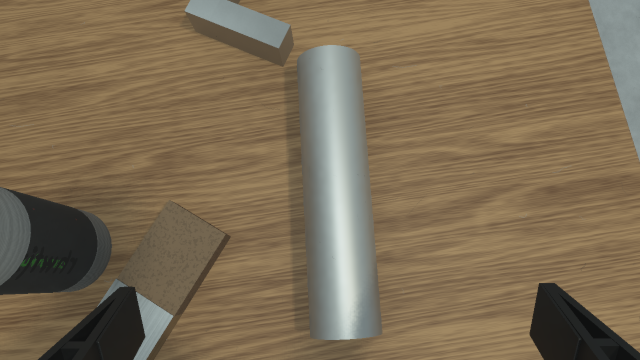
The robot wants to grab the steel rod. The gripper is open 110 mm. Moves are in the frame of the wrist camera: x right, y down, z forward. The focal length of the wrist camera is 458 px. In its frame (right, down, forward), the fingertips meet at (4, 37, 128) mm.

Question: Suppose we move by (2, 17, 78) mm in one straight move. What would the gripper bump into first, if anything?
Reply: Nothing

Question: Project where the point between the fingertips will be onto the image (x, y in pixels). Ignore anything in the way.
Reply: (334, 299)

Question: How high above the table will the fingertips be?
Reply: 24 mm
